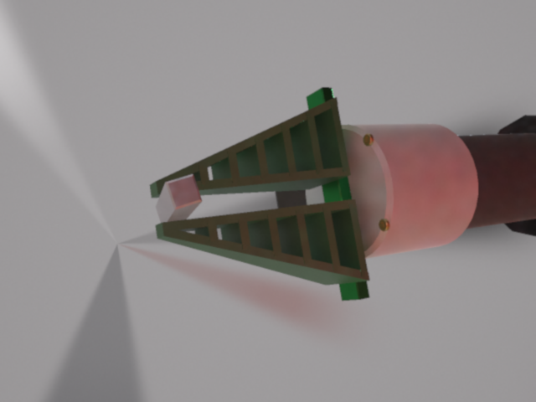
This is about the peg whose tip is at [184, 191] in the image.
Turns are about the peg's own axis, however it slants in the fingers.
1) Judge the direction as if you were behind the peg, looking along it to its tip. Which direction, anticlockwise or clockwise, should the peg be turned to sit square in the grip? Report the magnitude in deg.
Anticlockwise, 10°
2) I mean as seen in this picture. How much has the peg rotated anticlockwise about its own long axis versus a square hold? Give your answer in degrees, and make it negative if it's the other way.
+10
